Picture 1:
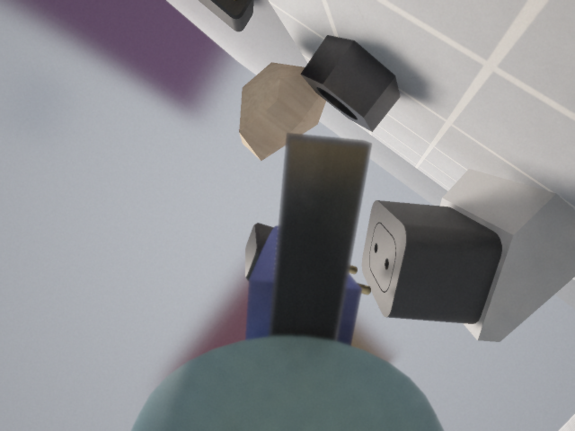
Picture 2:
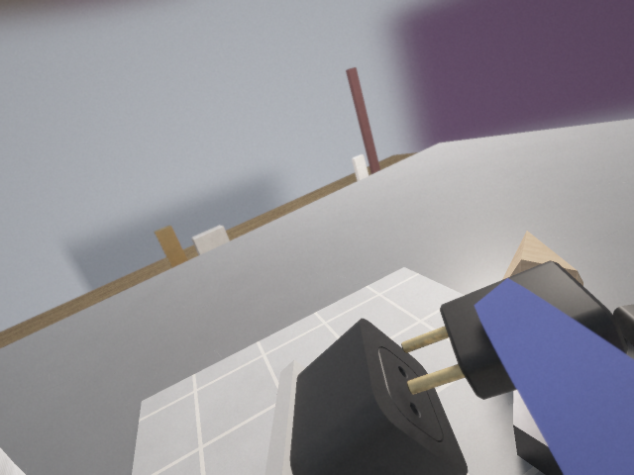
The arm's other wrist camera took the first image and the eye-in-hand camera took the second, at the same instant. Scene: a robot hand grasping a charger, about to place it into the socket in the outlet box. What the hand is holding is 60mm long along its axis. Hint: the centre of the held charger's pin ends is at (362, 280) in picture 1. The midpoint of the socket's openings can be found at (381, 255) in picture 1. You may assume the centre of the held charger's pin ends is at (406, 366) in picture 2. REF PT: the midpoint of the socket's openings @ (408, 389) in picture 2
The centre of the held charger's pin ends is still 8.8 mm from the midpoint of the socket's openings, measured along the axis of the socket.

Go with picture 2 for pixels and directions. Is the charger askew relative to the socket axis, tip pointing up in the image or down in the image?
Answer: Up
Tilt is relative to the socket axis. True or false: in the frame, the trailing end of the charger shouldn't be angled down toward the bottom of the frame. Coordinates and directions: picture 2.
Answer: True
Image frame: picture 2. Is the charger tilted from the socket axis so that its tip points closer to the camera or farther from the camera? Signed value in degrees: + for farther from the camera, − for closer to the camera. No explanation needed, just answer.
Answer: -4
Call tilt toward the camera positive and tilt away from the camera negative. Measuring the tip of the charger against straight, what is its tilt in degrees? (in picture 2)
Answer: +4°
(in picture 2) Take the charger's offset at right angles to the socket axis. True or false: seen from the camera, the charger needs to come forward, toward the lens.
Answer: False
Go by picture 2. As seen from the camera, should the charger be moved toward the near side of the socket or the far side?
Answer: far
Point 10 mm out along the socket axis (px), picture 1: (361, 253)
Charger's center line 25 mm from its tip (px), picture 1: (318, 267)
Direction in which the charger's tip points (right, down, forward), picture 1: [0.93, 0.29, 0.24]
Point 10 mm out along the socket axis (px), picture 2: (428, 374)
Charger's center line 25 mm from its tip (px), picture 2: (474, 342)
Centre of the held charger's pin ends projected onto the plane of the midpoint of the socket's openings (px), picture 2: (388, 380)
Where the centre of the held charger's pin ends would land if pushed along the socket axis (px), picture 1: (379, 281)
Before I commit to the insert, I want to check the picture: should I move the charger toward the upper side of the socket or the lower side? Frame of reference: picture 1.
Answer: Move it toward the upper side in the picture.
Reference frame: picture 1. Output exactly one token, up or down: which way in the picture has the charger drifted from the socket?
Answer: down
